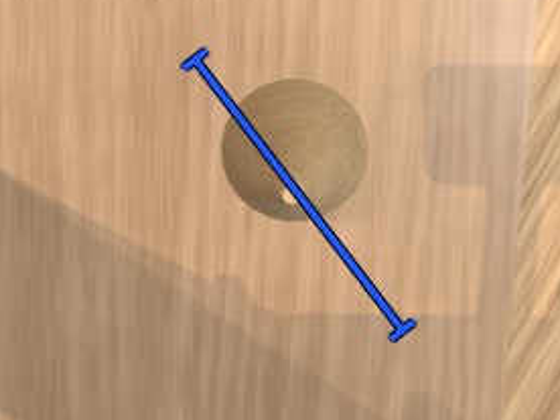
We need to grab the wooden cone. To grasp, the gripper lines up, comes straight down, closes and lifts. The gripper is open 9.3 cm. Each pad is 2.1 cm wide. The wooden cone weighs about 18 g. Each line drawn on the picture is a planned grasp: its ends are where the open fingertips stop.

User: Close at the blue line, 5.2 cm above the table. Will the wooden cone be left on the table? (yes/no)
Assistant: yes
